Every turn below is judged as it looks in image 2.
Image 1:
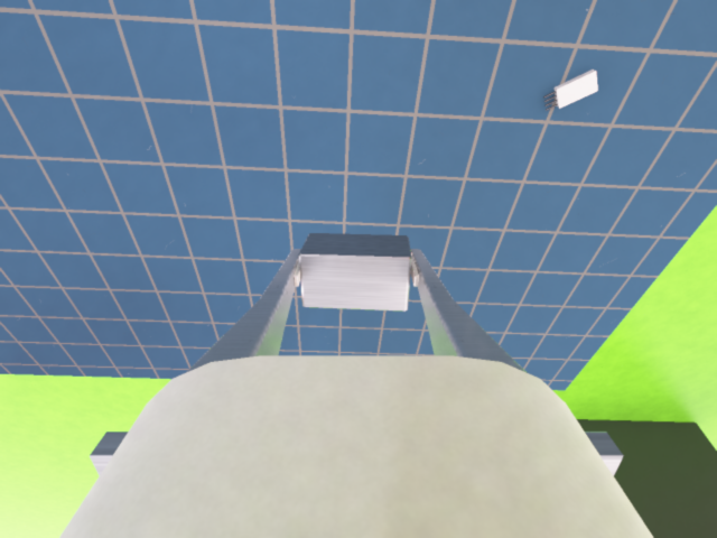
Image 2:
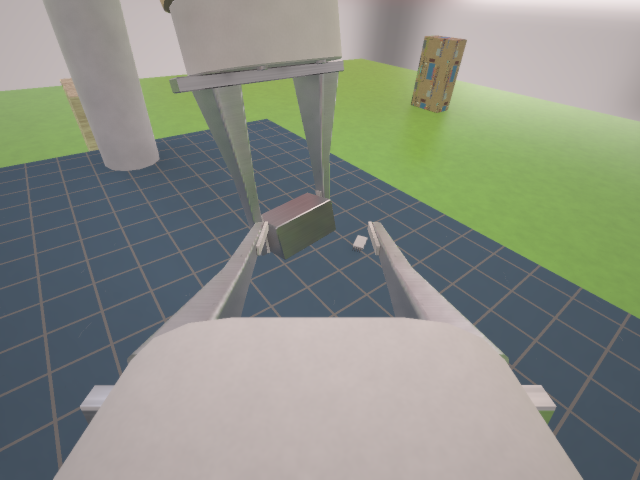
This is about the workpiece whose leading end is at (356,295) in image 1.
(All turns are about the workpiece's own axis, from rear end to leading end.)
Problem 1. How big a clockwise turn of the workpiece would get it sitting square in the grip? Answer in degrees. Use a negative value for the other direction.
4
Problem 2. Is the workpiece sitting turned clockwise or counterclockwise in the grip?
Counterclockwise
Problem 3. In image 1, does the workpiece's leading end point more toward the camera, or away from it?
Away
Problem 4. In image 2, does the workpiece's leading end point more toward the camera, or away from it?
Toward
